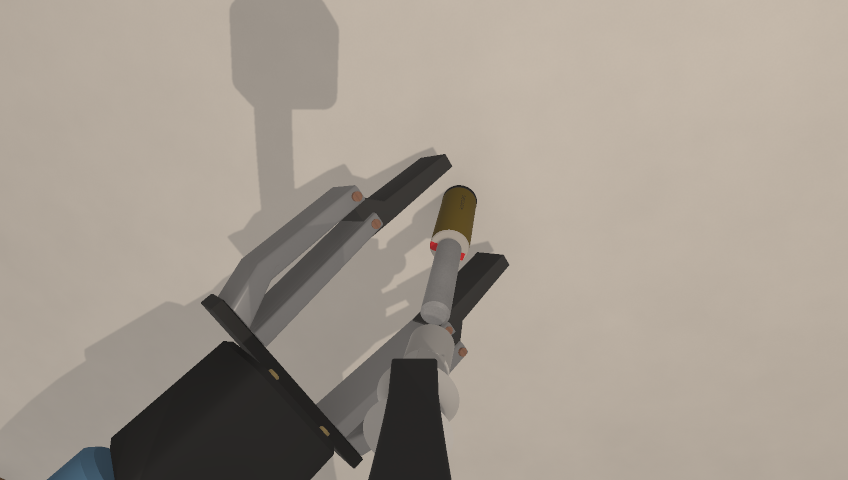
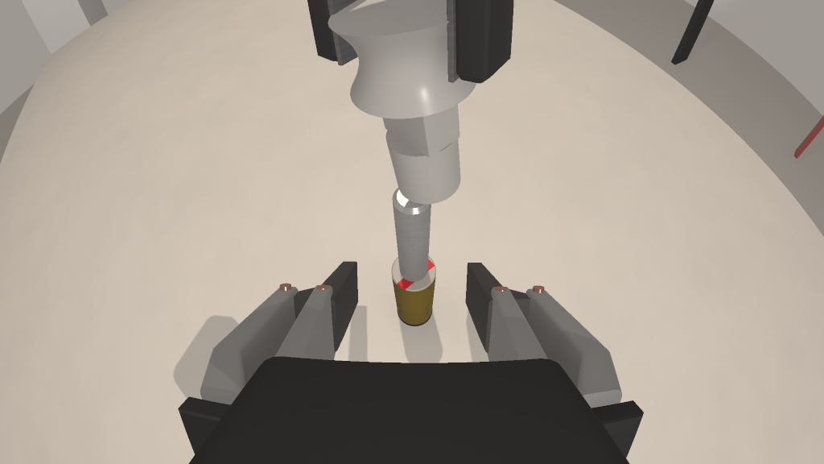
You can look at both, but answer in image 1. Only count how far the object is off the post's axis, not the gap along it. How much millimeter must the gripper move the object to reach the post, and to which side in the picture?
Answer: 1.3 mm to the left

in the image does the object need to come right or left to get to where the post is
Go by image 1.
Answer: left

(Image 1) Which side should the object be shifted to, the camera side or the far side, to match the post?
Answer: The camera side, 5.4 mm.

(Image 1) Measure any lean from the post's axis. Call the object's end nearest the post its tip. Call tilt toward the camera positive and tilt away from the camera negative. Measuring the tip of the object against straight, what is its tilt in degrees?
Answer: -8°

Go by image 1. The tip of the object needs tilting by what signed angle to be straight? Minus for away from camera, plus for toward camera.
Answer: +8°
